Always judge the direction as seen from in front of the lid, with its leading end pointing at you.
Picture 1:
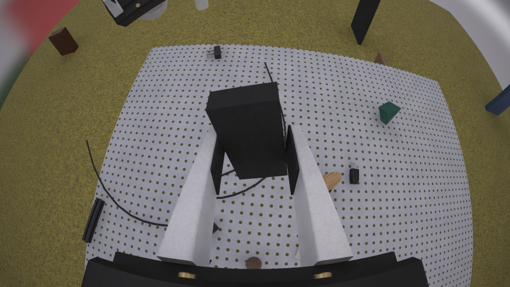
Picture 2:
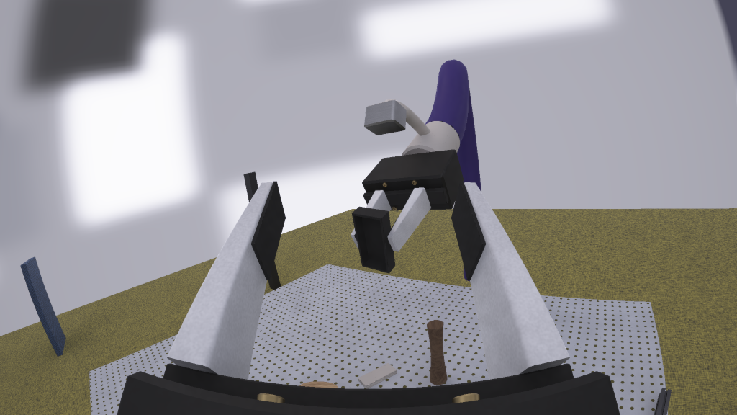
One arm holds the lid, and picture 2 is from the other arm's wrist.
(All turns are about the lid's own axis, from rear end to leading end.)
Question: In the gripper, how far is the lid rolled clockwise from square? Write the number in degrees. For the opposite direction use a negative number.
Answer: 10
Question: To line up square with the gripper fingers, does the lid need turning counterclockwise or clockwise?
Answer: counterclockwise
